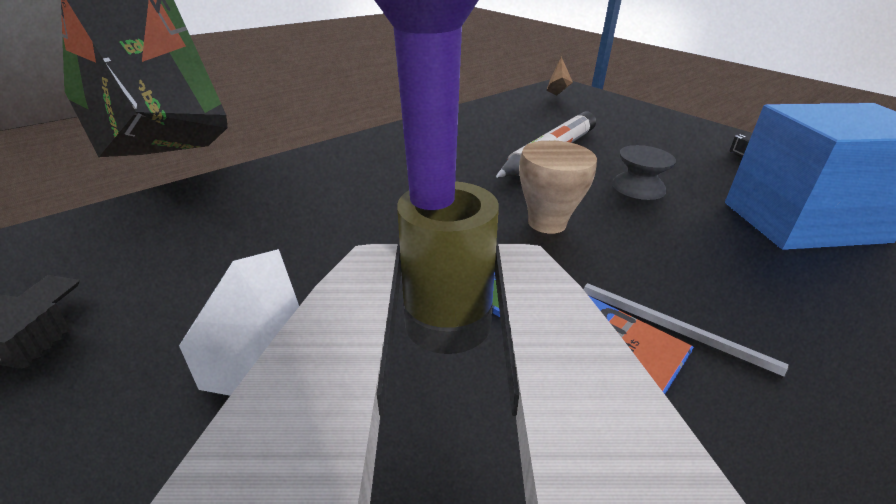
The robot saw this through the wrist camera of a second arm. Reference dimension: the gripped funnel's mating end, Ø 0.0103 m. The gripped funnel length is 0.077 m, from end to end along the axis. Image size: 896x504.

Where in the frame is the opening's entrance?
(447, 204)
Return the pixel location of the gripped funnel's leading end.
(432, 198)
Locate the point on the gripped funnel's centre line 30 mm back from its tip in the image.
(427, 23)
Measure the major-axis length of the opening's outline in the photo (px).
66 px
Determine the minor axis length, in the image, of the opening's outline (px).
33 px
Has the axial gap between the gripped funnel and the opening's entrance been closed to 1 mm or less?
Yes
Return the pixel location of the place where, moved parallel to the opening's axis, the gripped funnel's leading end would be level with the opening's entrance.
(432, 199)
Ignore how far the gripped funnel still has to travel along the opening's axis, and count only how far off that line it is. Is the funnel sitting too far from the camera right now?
Yes
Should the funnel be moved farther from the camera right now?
No
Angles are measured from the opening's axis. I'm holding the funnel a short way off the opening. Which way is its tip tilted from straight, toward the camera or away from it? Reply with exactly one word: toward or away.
away
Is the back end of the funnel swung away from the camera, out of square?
No
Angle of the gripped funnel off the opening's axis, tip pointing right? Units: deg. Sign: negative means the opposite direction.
0
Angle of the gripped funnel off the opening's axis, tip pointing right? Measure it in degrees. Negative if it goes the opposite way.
0
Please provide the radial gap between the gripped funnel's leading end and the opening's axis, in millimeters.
3.4 mm
